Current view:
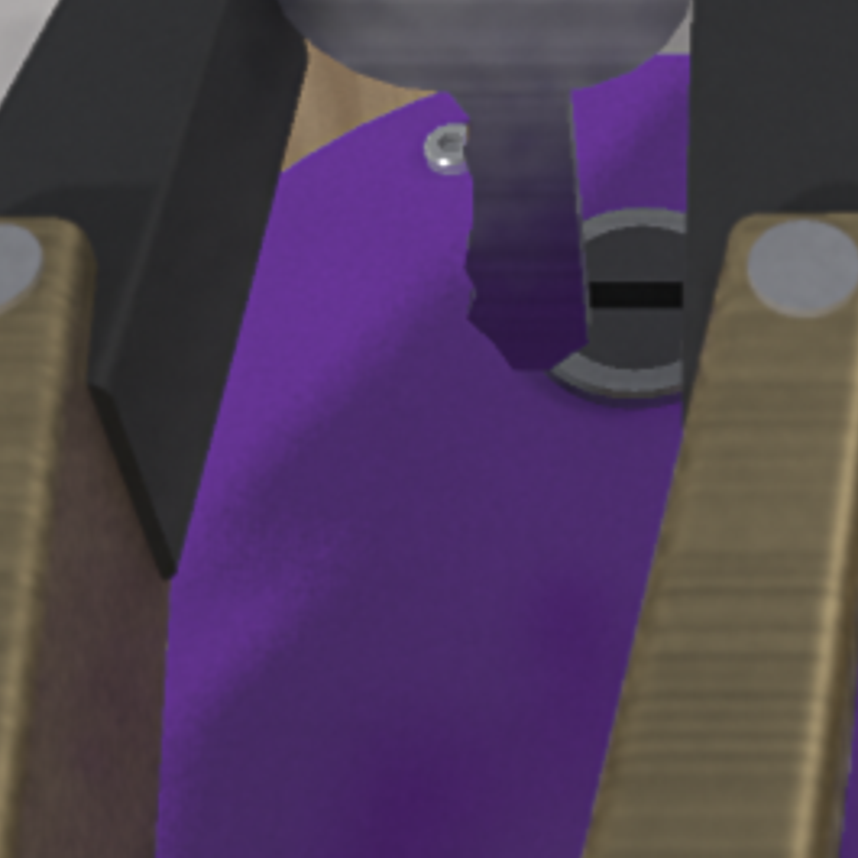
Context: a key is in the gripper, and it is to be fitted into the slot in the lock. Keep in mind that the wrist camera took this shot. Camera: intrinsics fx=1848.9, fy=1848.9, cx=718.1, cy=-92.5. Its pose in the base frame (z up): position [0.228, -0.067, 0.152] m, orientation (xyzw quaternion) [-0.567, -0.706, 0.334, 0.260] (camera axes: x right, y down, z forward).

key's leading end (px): x=532, y=357
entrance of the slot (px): x=638, y=295
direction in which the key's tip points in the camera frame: [0.01, 0.77, 0.64]
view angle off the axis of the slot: 38°
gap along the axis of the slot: 13 mm
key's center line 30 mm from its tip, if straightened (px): x=492, y=32
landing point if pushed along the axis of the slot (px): x=546, y=465
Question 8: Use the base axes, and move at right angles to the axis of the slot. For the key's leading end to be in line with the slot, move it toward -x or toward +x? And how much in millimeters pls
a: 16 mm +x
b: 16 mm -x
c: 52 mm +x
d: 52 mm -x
b
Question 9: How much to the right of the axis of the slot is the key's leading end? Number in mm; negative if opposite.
-8
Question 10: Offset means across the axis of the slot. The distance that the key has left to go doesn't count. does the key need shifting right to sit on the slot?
yes
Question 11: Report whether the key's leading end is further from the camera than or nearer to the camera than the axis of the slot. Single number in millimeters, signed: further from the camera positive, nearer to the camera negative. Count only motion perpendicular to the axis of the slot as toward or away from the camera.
-14
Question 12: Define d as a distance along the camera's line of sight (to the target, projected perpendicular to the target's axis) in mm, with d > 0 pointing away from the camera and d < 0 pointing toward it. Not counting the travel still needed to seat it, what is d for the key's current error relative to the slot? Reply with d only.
-14
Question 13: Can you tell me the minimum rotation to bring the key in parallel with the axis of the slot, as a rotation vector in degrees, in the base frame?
[0, 0, 0]
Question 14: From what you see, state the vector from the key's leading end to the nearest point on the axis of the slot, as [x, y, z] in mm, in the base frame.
[-16.1, 2.6, 0.0]
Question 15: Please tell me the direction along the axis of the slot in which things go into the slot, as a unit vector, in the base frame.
[0.00, 0.00, -1.00]
